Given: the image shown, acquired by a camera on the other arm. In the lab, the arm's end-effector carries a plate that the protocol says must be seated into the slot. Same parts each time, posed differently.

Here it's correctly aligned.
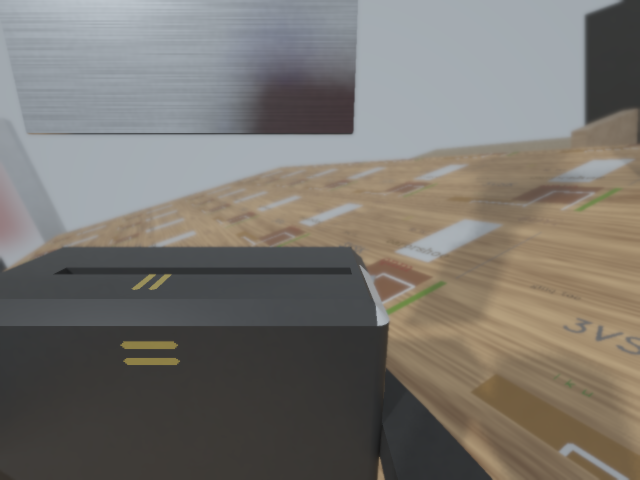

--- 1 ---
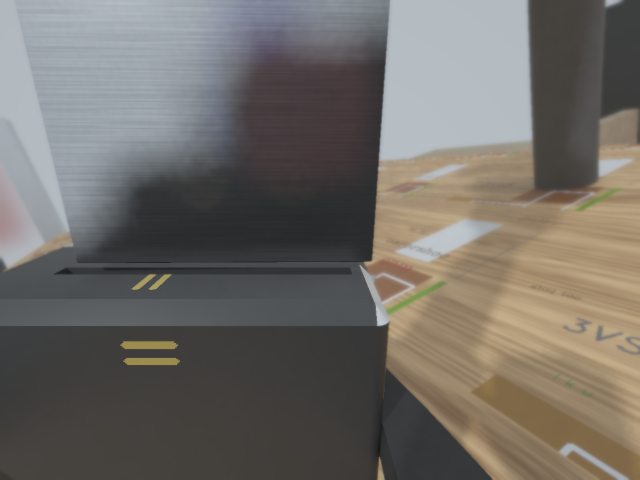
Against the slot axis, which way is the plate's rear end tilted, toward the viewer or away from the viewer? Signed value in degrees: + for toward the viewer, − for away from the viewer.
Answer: 3
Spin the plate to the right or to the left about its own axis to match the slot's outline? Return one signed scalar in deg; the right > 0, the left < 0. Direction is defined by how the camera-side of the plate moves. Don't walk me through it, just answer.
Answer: -1
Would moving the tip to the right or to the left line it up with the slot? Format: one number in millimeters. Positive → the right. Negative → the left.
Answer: -3.5
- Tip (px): (227,260)
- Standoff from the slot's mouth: 1.7 mm
